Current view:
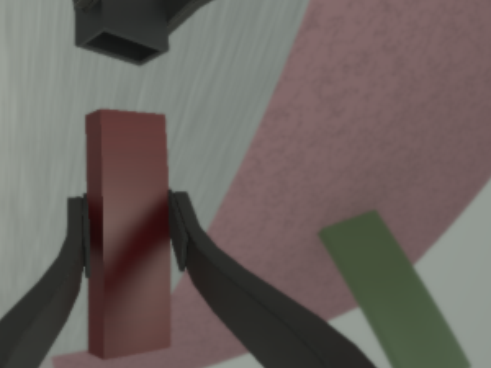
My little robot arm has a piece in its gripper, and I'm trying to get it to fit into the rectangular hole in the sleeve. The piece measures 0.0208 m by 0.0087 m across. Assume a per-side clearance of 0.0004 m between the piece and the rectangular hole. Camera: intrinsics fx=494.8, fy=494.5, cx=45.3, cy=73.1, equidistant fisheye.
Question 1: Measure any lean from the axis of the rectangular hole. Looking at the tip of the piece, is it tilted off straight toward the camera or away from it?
Toward
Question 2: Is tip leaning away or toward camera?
toward
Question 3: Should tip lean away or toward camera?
away
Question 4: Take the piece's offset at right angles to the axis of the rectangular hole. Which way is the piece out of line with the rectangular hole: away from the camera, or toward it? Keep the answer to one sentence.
It is out of line toward the camera.
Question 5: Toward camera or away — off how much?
2.5 mm toward the camera.
